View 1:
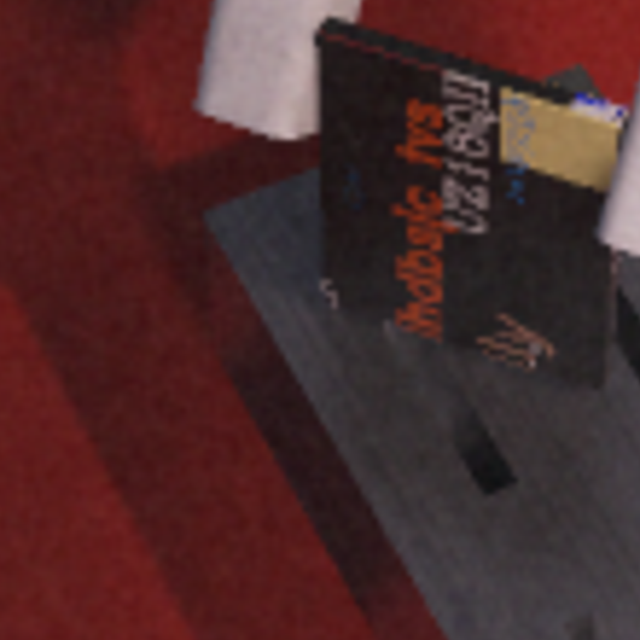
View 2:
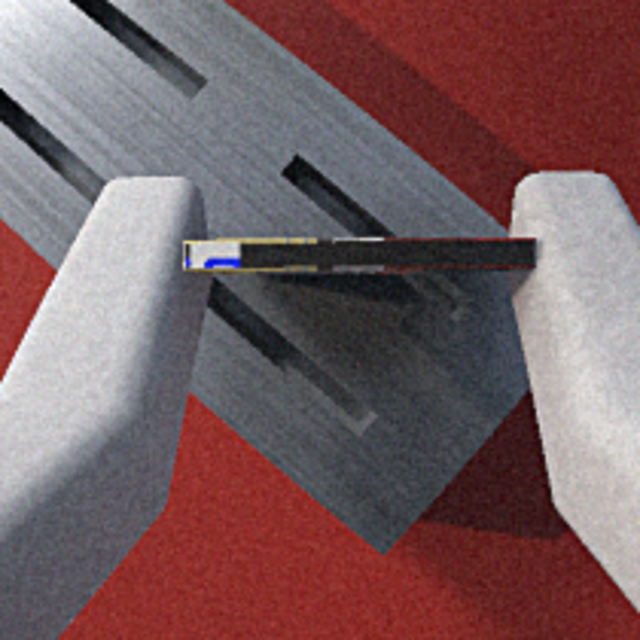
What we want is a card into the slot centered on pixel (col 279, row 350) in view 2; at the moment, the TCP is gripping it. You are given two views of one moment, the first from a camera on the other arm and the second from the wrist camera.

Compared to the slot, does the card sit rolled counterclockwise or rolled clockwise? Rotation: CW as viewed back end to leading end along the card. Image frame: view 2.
Counterclockwise

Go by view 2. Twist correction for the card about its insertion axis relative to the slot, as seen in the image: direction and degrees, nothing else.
clockwise 41°

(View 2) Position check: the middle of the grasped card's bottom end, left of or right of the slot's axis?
Right

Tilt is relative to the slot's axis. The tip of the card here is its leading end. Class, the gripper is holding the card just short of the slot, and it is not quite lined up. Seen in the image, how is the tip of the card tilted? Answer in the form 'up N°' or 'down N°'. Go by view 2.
up 3°

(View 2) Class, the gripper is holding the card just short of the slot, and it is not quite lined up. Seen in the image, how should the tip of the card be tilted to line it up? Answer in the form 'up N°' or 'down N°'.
down 3°

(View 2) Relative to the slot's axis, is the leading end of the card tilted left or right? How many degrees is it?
0 deg

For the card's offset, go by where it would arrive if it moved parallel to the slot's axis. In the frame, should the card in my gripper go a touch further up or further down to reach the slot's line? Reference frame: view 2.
down

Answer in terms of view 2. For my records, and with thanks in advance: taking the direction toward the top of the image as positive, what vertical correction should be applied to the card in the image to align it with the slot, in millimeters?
-9 mm
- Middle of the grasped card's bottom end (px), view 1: (467, 338)
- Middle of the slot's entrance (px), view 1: (607, 298)
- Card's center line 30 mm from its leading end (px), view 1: (470, 87)
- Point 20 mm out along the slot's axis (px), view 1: (613, 146)
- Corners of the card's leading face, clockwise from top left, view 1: (335, 284), (612, 374), (603, 394), (324, 302)
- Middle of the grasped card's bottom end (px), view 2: (358, 263)
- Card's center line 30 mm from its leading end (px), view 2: (359, 254)
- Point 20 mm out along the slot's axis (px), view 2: (256, 358)
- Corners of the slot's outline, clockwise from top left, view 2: (201, 265), (377, 416), (359, 437), (183, 285)
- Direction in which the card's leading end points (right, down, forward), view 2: [0.06, 0.01, 1.00]
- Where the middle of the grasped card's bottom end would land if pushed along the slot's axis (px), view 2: (358, 265)
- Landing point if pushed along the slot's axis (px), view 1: (468, 351)
